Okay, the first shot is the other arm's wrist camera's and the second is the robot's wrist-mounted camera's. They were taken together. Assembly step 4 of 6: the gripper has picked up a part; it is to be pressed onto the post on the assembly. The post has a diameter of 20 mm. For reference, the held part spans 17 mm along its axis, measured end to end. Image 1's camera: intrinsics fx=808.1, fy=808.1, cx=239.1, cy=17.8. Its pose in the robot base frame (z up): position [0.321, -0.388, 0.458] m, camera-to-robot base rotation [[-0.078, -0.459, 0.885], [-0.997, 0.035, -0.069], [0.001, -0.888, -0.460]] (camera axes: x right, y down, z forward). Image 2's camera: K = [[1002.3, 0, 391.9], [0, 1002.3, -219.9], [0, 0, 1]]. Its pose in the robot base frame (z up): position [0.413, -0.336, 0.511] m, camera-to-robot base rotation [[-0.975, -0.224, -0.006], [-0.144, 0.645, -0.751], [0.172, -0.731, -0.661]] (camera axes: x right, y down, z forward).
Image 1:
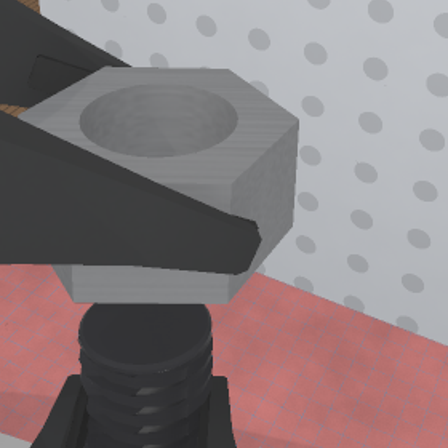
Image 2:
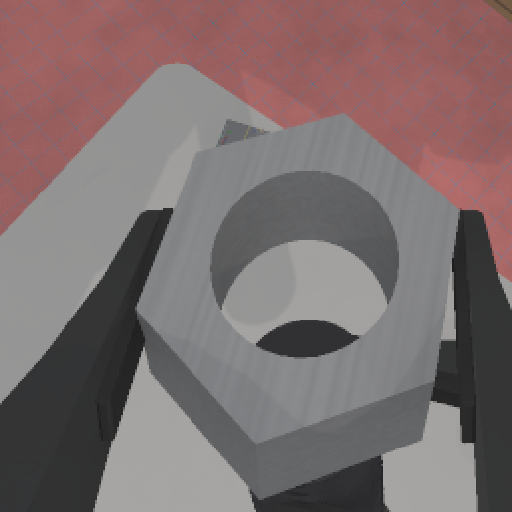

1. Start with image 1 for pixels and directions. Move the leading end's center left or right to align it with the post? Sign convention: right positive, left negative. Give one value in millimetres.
-2.3
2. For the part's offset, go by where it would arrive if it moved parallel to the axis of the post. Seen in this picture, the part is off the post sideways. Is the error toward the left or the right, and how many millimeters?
Toward the right, 2.3 mm
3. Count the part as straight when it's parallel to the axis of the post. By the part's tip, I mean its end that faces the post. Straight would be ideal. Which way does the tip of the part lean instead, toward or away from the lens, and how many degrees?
Away from the lens, 4°
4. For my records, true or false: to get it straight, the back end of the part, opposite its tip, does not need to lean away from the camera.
False
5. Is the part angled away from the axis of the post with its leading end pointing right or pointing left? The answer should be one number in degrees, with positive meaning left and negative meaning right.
1
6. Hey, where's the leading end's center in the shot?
(160, 226)
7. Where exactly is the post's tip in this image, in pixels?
(145, 321)
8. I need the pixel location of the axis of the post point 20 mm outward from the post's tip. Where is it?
(142, 197)
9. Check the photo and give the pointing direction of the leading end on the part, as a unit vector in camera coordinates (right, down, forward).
[-0.03, 0.94, 0.35]
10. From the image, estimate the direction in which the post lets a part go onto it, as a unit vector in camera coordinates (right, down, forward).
[-0.01, 0.96, 0.29]
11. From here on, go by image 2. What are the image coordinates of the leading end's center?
(304, 324)
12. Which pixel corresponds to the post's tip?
(304, 394)
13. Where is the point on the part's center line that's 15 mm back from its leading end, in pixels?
(305, 265)
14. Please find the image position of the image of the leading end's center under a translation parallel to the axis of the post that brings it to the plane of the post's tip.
(312, 376)
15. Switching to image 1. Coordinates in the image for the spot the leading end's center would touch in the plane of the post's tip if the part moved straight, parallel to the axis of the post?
(161, 322)
